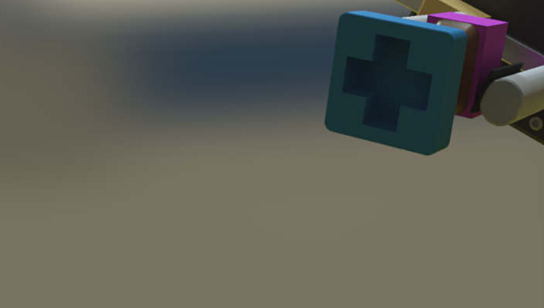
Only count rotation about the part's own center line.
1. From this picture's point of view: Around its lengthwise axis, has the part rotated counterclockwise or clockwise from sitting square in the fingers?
counterclockwise

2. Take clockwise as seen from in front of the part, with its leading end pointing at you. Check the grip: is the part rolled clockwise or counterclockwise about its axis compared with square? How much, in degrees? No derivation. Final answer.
counterclockwise, 17°

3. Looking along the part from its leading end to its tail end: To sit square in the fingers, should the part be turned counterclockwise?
no
